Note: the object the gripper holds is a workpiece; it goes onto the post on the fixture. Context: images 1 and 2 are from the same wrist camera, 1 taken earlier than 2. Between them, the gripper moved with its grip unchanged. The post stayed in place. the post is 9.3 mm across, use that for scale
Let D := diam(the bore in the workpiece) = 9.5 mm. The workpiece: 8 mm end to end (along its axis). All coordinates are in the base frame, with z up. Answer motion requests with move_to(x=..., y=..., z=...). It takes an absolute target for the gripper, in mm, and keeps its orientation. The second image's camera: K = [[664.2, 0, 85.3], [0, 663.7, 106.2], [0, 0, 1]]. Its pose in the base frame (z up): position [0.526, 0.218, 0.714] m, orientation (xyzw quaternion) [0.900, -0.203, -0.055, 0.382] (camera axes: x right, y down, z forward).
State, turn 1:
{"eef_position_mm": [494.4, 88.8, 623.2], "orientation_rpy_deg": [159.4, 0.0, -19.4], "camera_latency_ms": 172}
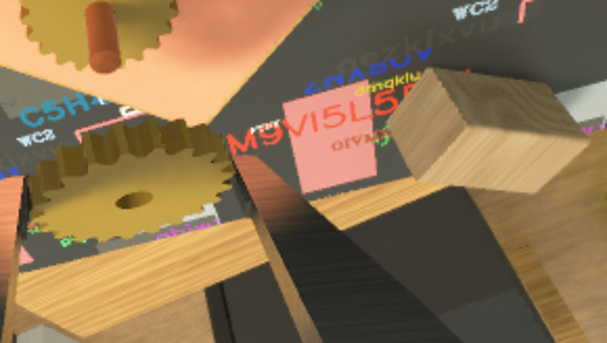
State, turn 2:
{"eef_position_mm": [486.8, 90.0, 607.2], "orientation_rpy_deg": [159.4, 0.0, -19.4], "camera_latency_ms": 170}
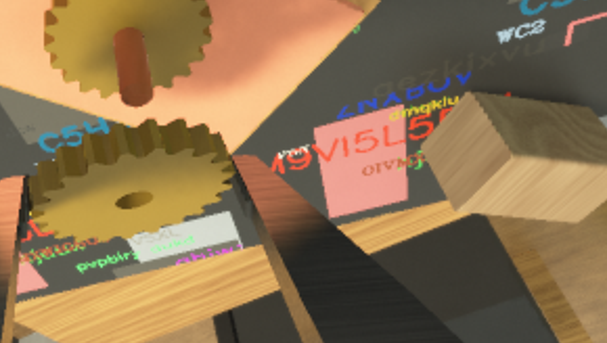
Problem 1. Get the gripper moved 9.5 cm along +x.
move_to(x=581.8, y=90.0, z=607.2)
